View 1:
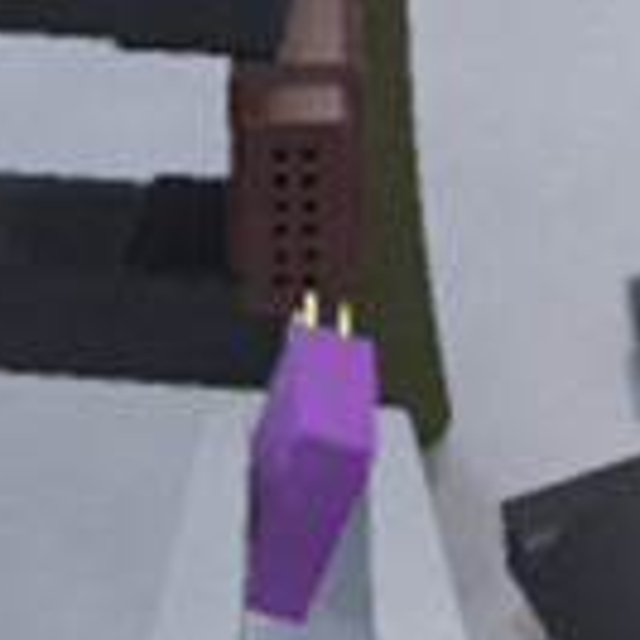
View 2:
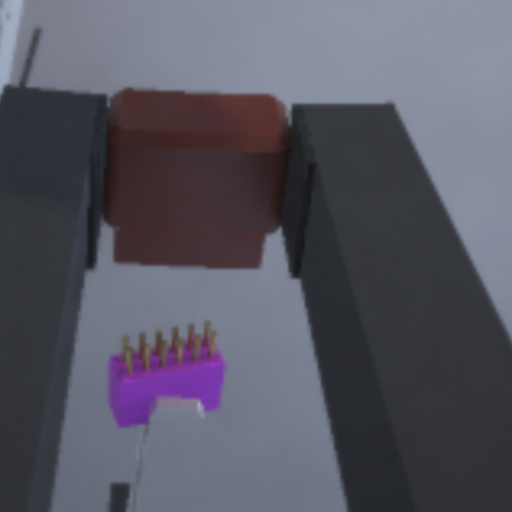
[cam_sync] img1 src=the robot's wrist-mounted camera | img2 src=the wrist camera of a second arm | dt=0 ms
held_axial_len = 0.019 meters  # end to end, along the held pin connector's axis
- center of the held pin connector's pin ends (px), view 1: (300,369)
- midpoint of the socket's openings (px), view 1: (294,220)
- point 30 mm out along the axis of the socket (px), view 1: (292,433)
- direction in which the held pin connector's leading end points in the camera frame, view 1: [0.00, -0.34, 0.94]
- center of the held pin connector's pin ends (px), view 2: (170,335)
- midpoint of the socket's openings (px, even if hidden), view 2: (187,247)
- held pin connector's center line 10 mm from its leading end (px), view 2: (166,374)
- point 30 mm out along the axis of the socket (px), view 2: (174,376)
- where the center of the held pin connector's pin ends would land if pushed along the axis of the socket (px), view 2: (178,244)
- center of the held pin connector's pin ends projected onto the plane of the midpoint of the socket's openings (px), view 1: (301,231)
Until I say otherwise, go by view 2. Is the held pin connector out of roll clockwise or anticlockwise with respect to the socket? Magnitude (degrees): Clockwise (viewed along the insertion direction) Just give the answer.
19 deg clockwise
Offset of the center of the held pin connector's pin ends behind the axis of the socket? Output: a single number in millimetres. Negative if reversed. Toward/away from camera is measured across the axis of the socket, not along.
0
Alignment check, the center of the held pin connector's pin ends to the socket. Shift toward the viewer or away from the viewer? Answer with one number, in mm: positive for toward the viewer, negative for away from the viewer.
0
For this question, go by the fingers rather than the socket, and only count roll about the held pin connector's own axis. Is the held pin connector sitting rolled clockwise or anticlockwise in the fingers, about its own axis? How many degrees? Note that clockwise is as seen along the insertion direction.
19 deg clockwise
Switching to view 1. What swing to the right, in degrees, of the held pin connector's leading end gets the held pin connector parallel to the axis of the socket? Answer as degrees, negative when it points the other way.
0
